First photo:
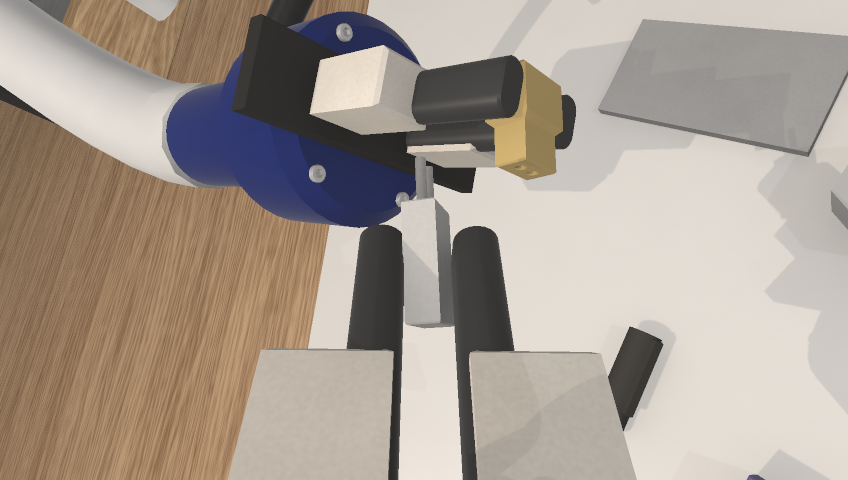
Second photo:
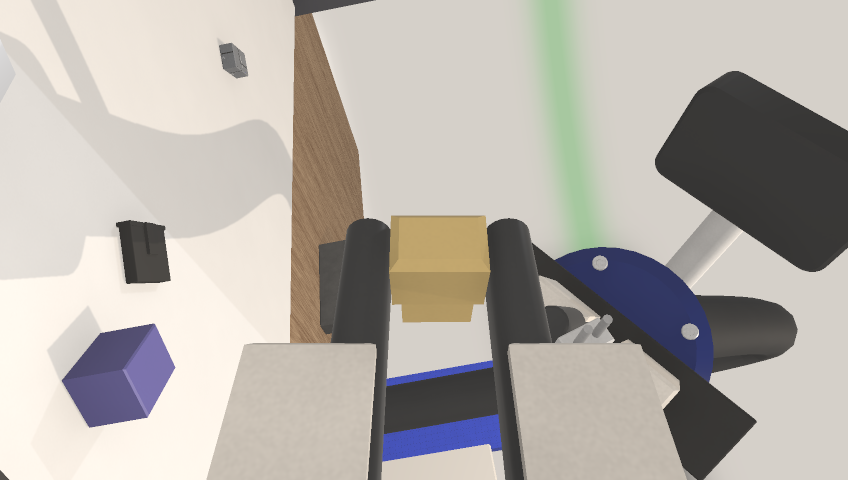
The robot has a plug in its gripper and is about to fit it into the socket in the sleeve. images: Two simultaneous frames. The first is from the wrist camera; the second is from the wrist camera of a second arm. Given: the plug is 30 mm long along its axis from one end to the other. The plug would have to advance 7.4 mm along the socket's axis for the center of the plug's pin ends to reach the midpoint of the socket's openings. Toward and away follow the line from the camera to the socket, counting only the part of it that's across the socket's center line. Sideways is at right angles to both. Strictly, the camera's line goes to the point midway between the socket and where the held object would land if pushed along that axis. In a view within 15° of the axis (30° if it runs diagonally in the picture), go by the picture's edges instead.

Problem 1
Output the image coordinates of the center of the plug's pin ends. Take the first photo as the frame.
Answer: (424, 163)

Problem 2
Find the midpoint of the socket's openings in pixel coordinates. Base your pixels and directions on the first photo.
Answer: (526, 170)

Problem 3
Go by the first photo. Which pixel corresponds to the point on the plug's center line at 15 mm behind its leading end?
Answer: (427, 242)

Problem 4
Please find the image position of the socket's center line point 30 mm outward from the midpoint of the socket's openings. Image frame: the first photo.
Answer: (530, 300)

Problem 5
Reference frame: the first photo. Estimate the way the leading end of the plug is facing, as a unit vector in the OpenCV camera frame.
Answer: [-0.04, -0.97, 0.24]

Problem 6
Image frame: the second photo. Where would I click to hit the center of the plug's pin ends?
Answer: (598, 323)

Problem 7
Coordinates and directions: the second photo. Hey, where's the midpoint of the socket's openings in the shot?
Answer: (436, 304)

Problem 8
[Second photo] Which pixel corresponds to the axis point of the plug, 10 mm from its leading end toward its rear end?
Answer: (584, 340)

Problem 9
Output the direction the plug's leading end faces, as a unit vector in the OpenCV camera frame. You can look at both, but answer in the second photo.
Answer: [0.03, -0.52, -0.85]

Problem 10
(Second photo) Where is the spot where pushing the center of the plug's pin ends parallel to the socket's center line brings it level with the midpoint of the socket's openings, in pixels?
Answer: (607, 308)

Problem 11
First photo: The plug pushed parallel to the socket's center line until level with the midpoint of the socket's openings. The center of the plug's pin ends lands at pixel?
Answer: (424, 126)

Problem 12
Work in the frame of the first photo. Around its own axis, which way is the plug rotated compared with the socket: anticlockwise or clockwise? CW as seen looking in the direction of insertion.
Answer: Clockwise

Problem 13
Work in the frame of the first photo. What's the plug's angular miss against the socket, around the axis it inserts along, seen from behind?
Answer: 27 degrees clockwise

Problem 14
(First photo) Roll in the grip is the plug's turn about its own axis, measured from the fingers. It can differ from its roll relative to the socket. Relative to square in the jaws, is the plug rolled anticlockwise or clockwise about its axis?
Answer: Anticlockwise

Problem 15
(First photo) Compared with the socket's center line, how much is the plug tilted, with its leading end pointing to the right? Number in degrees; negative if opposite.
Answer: -3

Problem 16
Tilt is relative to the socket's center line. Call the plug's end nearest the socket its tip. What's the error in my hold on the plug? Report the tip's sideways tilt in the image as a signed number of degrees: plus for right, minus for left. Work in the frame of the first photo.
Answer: -3°

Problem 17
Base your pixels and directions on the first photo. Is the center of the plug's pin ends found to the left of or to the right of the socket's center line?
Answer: Left

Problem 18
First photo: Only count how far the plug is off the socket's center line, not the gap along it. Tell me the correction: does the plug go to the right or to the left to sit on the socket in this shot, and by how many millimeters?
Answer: To the right, 20.9 millimeters

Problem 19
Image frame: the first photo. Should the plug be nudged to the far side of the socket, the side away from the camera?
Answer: Yes

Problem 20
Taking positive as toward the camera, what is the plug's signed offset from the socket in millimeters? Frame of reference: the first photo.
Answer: +26.9 mm
